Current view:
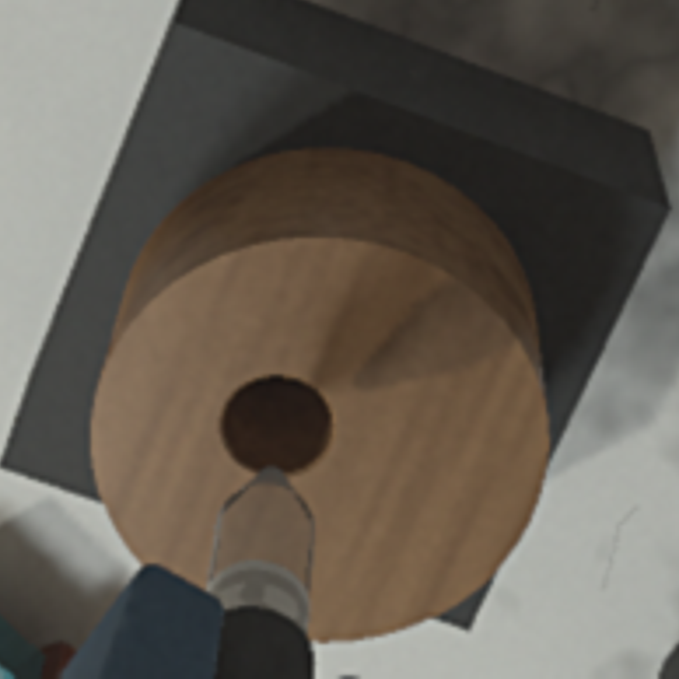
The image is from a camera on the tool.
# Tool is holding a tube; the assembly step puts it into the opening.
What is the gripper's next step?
It's lined up and straight, so slide it straight in.
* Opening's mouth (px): [277, 426]
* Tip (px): [271, 477]
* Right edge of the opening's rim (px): [333, 432]
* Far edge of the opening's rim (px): [272, 474]
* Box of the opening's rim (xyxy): [222, 376, 333, 475]
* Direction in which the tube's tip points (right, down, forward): [0.00, -0.27, 0.96]
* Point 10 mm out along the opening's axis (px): [270, 492]
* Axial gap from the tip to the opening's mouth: 7.0 mm
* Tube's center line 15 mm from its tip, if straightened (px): [258, 587]
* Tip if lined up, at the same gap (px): [272, 471]
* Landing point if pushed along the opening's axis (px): [276, 432]
